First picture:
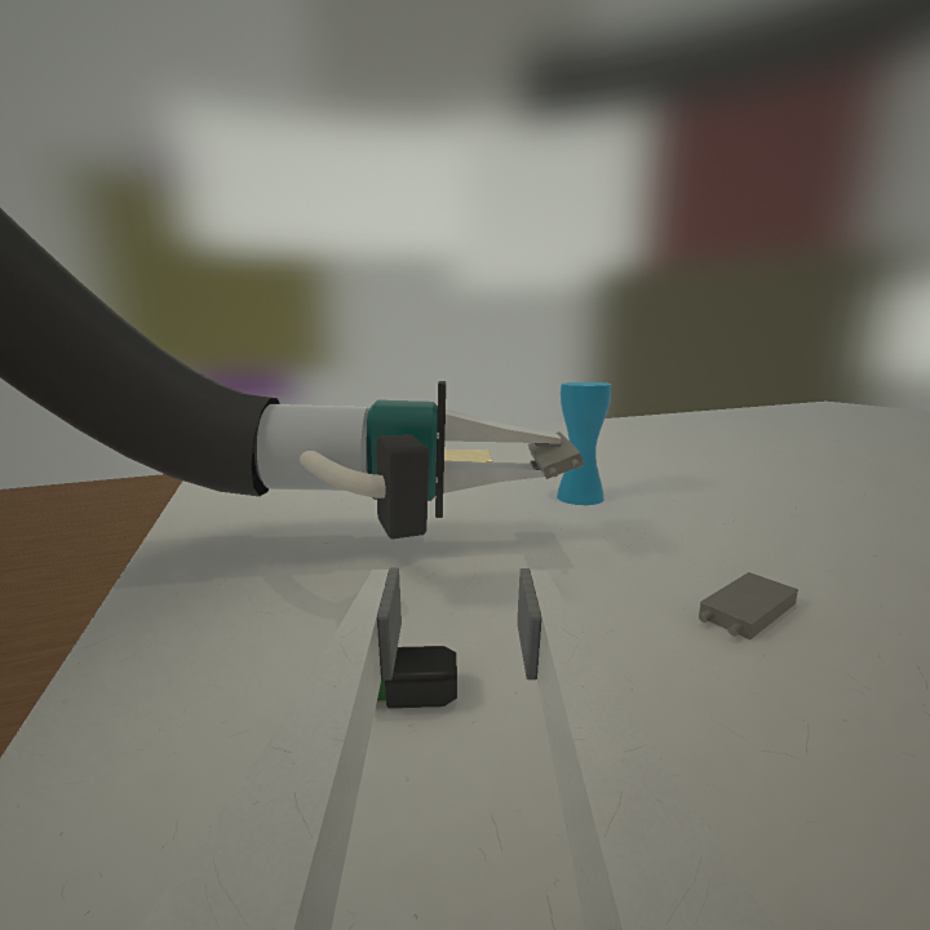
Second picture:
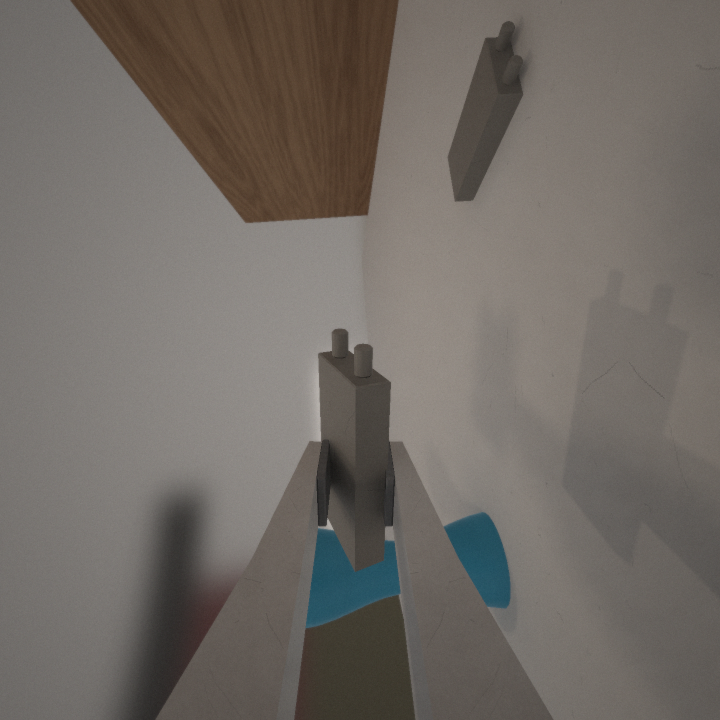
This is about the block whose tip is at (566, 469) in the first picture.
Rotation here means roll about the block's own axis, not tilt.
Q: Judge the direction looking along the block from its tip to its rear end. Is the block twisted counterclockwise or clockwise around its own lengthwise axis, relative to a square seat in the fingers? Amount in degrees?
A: counterclockwise, 24°
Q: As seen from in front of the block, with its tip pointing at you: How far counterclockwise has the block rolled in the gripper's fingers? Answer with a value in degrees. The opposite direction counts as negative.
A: 24
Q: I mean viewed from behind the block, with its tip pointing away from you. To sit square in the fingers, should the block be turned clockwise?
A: no
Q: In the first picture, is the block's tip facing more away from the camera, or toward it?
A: toward
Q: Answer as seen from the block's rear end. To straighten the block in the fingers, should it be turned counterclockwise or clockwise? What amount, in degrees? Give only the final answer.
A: counterclockwise, 24°
